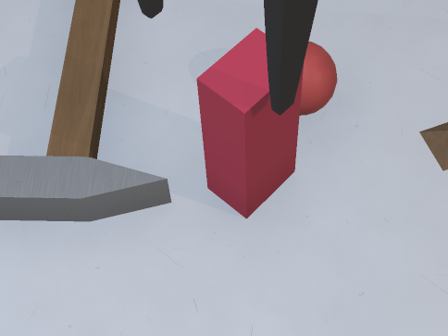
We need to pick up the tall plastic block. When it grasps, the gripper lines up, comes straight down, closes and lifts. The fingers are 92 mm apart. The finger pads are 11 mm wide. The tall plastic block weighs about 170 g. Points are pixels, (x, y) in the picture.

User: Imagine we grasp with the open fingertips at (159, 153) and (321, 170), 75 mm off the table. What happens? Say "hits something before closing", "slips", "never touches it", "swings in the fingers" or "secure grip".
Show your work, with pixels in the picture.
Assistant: Way in: clear.
The fingers overlap it by 41 mm from their tips.
They meet a corner or a slope.
That's too steep for friction to hold.
Answer: slips
